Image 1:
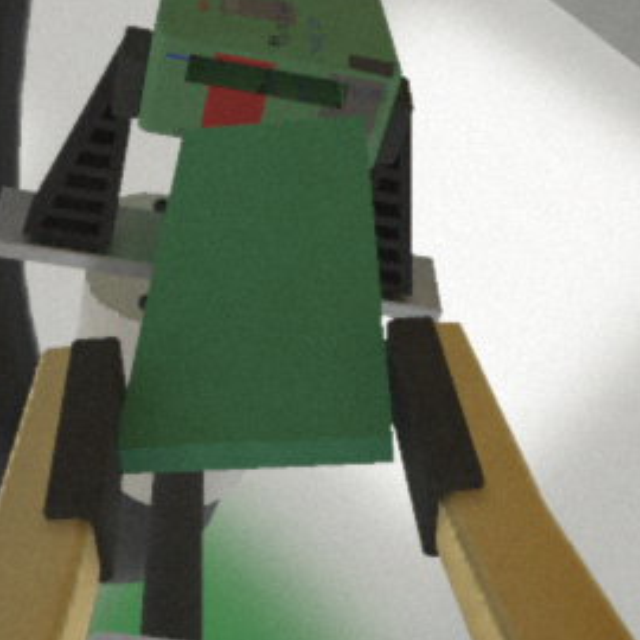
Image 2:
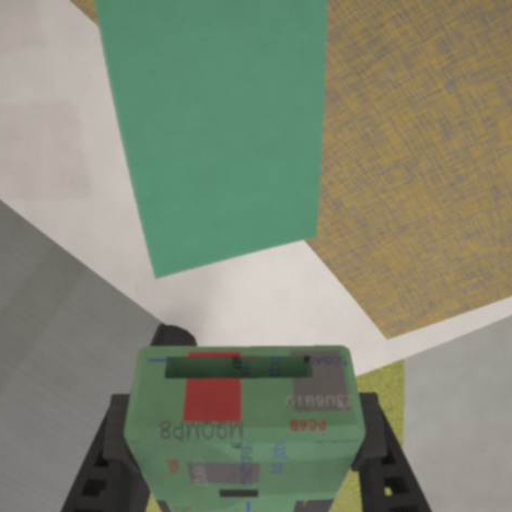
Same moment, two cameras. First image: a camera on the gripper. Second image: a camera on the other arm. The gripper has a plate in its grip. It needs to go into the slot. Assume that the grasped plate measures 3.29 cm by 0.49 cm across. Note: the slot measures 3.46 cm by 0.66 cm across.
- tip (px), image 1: [274, 133]
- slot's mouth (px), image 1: [267, 82]
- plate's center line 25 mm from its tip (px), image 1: [269, 216]
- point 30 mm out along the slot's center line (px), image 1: [270, 157]
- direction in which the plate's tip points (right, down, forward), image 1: [0.05, -0.52, 0.85]
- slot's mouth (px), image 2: [238, 367]
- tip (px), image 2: [235, 249]
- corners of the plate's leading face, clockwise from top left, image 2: [151, 264], [306, 224], [316, 237], [155, 280]
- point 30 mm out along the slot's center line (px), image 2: [236, 267]
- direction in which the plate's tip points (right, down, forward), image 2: [0.04, 0.65, 0.76]
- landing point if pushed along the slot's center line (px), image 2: [237, 349]
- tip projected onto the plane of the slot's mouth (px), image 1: [271, 59]
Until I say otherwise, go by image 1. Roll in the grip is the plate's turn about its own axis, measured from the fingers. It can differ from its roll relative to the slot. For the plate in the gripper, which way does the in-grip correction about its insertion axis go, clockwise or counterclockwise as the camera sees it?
clockwise
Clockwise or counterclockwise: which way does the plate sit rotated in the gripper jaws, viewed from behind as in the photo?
Counterclockwise
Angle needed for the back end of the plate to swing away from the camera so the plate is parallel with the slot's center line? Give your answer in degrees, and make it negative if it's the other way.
-1.2
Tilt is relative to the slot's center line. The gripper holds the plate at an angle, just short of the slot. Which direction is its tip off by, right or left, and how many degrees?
Right, 3.3 degrees
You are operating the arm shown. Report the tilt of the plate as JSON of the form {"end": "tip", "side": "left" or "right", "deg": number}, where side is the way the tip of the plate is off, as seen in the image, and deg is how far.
{"end": "tip", "side": "right", "deg": 3.3}
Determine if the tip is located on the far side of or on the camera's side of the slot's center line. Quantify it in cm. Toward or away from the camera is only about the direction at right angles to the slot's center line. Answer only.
camera's side, 0.54 cm
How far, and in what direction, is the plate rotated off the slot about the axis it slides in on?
18.7 degrees counterclockwise
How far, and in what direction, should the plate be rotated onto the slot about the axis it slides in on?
18.7 degrees clockwise
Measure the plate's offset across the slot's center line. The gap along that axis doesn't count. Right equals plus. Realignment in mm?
-1.0 mm
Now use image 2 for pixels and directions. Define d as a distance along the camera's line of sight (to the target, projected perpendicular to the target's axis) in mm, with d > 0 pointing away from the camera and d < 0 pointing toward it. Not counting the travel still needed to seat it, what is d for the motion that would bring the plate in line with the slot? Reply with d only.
-5.5
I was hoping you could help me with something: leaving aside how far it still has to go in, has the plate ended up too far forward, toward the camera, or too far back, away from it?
back
